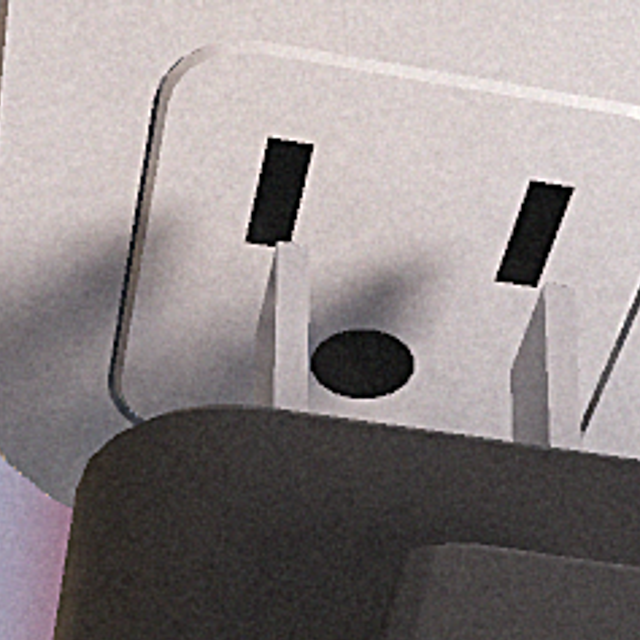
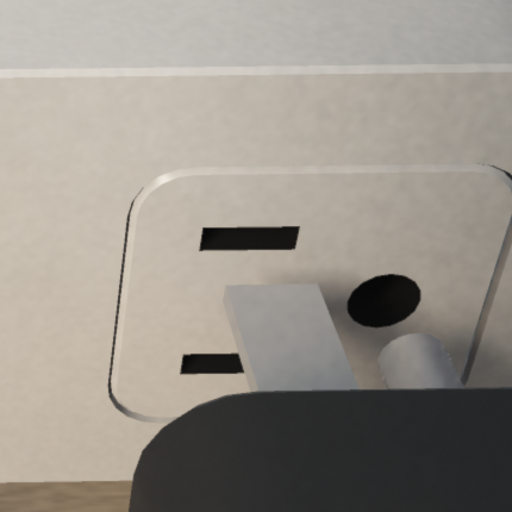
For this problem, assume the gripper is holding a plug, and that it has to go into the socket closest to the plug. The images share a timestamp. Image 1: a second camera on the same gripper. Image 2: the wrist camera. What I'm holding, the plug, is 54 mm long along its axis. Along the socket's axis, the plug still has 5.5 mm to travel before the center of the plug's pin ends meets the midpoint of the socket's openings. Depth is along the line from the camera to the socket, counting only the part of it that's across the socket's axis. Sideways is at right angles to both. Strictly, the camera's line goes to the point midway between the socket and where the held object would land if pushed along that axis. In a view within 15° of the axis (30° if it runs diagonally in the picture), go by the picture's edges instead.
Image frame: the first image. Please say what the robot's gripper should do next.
It's lined up and straight, so guide it straight in.
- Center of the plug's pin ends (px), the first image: (390, 374)
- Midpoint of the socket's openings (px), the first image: (385, 287)
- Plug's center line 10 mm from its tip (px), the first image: (391, 540)
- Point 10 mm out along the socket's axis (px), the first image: (386, 447)
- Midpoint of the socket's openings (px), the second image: (305, 302)
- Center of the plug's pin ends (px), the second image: (327, 353)
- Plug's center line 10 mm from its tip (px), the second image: (370, 466)
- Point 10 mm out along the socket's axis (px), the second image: (344, 404)
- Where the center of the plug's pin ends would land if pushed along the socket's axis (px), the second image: (306, 299)
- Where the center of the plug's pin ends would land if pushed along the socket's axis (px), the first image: (390, 288)
